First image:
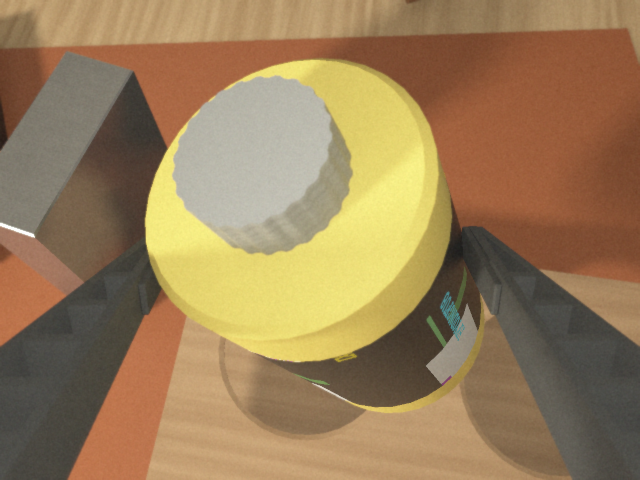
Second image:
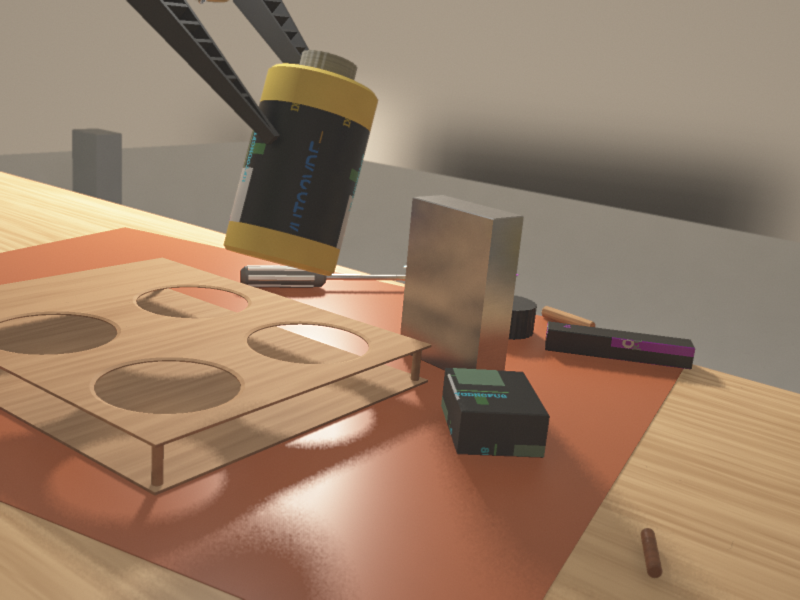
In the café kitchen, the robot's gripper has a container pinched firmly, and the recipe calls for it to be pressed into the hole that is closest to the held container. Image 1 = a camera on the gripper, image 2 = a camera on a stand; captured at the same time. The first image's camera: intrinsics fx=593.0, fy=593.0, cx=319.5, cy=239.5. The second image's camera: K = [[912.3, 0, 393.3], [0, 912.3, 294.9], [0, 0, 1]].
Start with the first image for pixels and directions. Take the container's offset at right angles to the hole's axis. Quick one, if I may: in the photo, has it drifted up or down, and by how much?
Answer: Down, 2.8 mm
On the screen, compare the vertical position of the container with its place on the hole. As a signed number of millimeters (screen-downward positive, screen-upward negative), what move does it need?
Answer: -2.8 mm
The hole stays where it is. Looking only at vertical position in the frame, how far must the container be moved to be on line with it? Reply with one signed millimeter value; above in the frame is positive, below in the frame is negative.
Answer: +2.8 mm
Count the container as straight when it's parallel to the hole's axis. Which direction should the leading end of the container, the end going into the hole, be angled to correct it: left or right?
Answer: left
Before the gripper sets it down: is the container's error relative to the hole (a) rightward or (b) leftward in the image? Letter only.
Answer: a
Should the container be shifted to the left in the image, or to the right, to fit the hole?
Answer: It should be shifted to the left.
